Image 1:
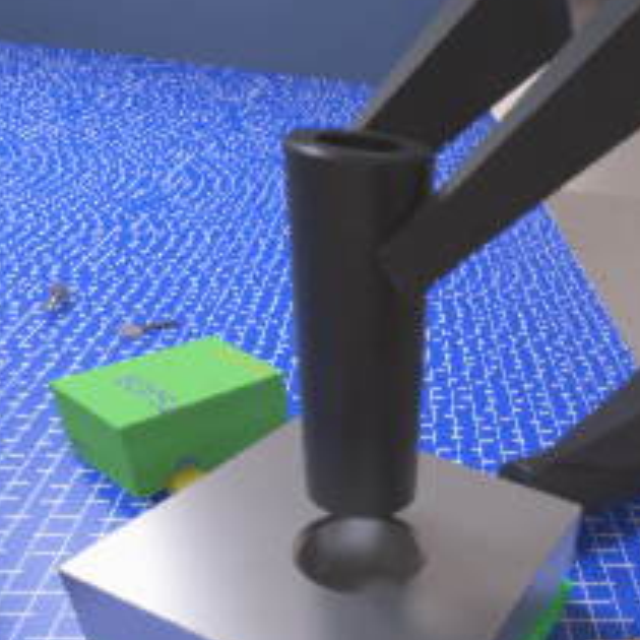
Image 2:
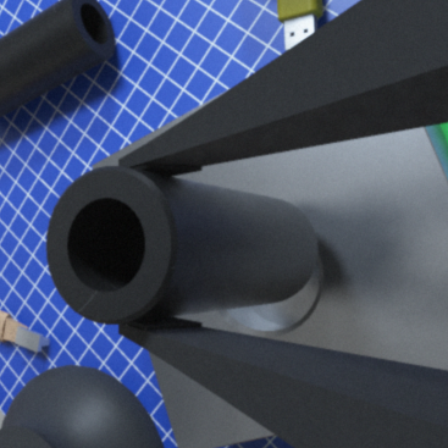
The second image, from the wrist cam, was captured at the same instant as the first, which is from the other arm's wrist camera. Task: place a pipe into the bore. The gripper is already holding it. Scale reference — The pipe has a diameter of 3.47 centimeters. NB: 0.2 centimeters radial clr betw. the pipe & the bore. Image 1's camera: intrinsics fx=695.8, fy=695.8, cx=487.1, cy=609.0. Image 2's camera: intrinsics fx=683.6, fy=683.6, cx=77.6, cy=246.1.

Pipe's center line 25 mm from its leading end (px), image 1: [361, 413]
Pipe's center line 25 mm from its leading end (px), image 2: [232, 249]

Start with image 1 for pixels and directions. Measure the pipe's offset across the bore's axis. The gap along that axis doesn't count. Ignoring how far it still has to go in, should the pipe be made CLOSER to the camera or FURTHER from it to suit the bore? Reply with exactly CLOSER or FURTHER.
CLOSER

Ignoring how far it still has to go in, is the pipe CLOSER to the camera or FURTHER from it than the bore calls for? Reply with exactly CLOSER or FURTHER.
FURTHER
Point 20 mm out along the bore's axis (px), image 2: [237, 277]
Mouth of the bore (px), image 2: [261, 275]

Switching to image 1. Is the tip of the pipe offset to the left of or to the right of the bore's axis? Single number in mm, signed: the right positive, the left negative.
+0.7
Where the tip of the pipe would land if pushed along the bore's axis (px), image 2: [282, 250]
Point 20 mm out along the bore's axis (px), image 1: [359, 496]
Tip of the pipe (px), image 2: [264, 250]
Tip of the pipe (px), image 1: [361, 487]
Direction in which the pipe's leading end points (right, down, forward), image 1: [-0.12, 0.74, 0.66]
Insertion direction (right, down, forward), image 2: [0.61, 0.01, 0.79]
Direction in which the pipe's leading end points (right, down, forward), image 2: [0.60, 0.02, 0.80]

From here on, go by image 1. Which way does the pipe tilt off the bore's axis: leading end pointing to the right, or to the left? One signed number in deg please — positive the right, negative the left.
-1

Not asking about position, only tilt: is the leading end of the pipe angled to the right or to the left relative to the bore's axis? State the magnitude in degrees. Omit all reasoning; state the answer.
1° left

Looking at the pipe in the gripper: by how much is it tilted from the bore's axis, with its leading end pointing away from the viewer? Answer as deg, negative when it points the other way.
-1
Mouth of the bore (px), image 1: [360, 549]
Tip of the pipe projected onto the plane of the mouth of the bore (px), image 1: [362, 527]
